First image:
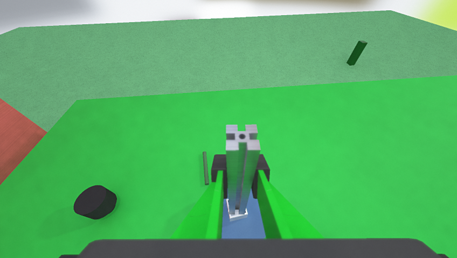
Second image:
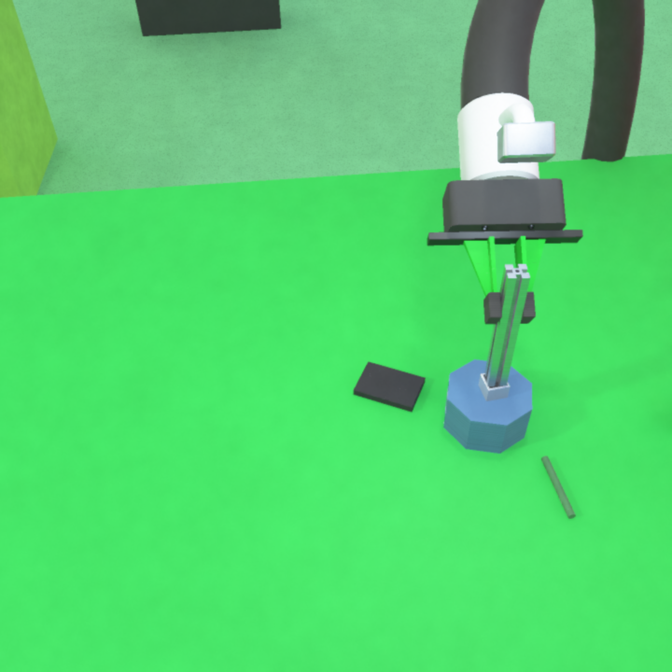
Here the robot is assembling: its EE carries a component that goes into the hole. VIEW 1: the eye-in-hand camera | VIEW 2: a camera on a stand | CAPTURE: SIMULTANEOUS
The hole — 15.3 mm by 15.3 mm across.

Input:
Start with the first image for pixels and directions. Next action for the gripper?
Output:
Turn the component 12 deg counterclockwise, as seen from its tail end. Then guide it straight in.
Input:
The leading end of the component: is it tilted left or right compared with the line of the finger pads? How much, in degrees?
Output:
0 deg
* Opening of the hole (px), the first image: (236, 206)
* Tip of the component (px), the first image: (236, 206)
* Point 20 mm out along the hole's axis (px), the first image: (237, 200)
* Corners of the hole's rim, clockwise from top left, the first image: (227, 200), (242, 197), (246, 212), (230, 216)
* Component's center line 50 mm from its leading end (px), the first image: (238, 187)
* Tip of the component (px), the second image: (495, 379)
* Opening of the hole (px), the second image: (495, 379)
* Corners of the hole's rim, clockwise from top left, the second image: (482, 374), (500, 371), (507, 385), (489, 388)
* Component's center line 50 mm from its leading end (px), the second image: (504, 334)
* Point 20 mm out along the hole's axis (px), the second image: (498, 363)
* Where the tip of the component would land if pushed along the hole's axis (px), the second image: (495, 379)
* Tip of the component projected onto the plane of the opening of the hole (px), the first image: (236, 206)
